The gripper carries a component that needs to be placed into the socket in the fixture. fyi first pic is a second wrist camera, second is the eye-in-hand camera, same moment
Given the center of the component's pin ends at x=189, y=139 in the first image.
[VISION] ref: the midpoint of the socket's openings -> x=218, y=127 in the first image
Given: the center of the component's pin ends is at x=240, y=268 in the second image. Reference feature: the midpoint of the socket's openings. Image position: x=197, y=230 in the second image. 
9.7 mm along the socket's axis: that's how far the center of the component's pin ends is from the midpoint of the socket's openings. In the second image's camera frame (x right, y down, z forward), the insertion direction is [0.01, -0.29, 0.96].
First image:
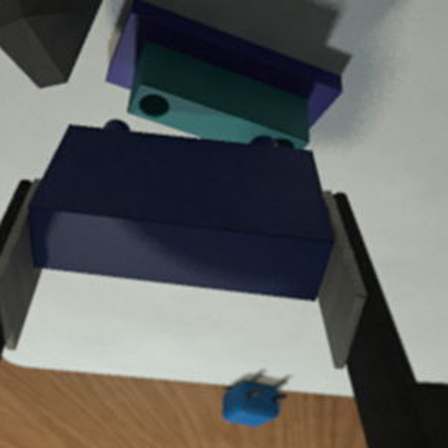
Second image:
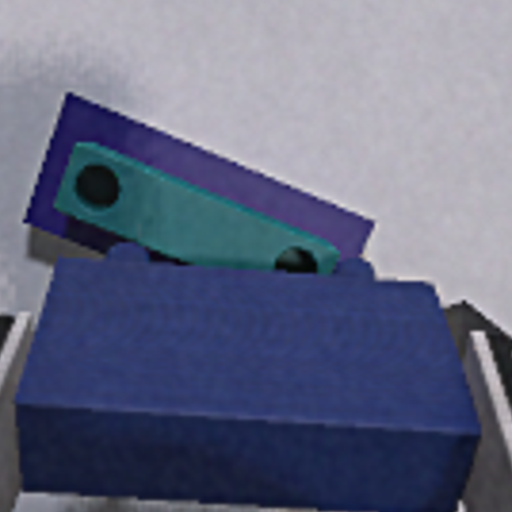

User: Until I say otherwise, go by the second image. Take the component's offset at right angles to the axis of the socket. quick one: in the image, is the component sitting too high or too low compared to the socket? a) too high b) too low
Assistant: b
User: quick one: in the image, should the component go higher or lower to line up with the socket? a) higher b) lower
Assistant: a
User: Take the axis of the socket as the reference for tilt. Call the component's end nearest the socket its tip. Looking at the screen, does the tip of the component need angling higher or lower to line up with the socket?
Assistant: Lower
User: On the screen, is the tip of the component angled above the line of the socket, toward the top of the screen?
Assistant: Yes
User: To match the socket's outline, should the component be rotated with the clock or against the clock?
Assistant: with
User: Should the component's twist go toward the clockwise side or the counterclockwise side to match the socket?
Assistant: clockwise
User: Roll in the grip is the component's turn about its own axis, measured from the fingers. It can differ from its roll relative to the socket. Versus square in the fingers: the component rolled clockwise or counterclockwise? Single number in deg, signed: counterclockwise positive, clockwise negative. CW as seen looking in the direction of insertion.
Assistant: -3.3
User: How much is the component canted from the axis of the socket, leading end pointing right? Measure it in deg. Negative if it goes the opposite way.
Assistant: 0.8
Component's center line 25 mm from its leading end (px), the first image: x=183, y=187
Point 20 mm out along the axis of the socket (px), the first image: x=215, y=183
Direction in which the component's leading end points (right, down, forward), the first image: [0.11, -0.59, 0.80]
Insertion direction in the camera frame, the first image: [0.11, -0.84, 0.53]
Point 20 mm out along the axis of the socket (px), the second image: x=195, y=243
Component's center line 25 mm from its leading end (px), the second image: x=242, y=349
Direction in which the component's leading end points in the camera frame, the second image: [0.03, -0.62, 0.79]
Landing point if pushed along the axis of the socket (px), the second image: x=239, y=260
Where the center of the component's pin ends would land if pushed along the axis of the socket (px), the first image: x=192, y=112
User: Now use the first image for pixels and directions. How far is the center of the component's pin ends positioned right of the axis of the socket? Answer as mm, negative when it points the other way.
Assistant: -7.8
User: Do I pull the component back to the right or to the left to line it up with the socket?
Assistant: right
